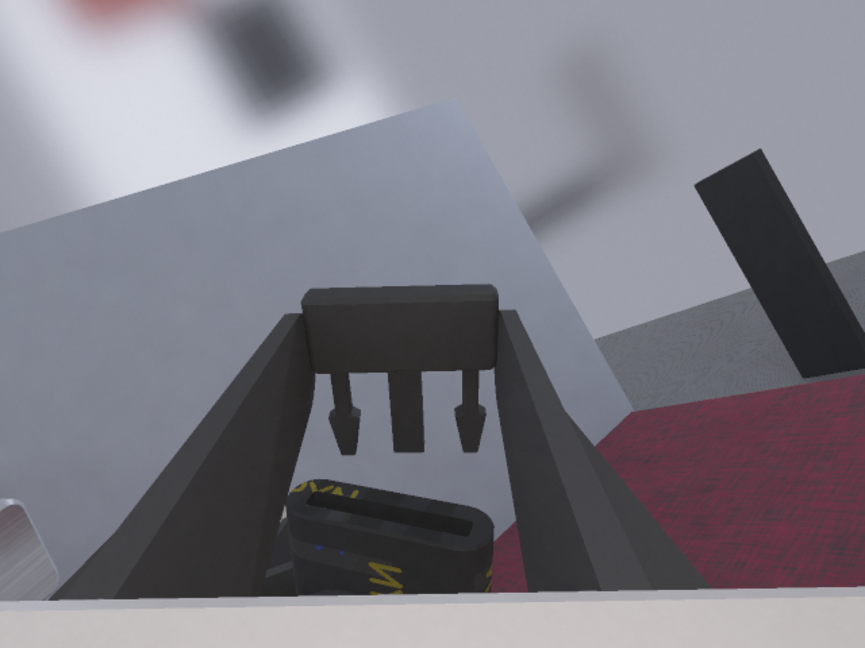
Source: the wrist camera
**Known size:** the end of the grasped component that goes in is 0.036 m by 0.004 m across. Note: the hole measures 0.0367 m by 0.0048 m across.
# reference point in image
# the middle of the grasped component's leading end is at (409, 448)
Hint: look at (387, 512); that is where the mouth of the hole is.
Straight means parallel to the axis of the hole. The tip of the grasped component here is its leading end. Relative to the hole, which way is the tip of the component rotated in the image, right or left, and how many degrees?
Right, 2 degrees
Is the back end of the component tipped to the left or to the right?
left
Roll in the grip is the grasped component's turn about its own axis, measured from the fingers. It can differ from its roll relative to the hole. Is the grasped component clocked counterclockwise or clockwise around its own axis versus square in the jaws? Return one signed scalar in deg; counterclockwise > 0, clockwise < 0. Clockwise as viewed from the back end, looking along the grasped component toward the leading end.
-1
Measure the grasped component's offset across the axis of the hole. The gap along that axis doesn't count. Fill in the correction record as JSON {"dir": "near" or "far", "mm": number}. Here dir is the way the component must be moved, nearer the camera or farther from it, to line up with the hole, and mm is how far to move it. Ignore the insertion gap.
{"dir": "near", "mm": 16.1}
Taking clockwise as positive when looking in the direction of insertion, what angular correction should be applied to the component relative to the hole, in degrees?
15°
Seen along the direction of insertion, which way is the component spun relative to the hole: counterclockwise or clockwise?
It's spun counterclockwise.
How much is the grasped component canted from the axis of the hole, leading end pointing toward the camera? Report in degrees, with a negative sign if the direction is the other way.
-5
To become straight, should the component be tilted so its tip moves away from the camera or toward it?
It should be tilted so its tip moves toward the camera.
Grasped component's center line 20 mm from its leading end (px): (405, 378)
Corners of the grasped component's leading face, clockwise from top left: (342, 444), (477, 441), (478, 452), (340, 455)
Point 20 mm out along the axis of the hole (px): (384, 433)
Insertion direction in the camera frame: [0.00, 0.92, 0.38]
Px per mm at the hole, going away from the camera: 3.2
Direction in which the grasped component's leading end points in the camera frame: [0.03, 0.88, 0.47]
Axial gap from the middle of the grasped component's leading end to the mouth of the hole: 4.9 mm
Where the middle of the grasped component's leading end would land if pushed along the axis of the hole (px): (409, 465)
